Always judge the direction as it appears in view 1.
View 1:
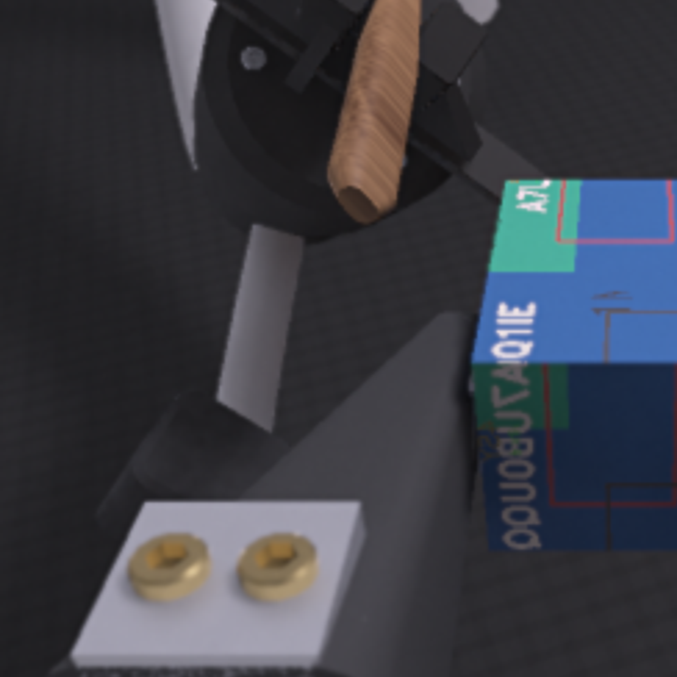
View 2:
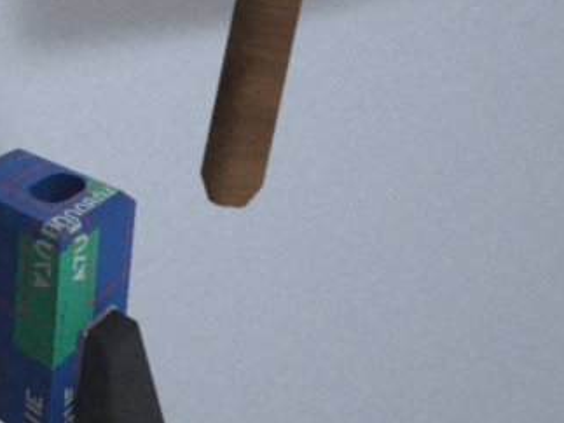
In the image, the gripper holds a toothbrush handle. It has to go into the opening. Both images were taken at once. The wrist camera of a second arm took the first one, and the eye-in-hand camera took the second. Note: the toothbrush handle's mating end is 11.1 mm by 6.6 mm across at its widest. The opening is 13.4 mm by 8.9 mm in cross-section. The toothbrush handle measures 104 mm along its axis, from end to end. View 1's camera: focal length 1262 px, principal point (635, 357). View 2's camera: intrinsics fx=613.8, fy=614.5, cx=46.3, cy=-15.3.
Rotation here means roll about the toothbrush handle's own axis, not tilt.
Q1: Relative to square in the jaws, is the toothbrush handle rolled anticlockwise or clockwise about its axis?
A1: clockwise
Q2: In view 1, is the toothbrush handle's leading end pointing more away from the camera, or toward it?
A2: toward
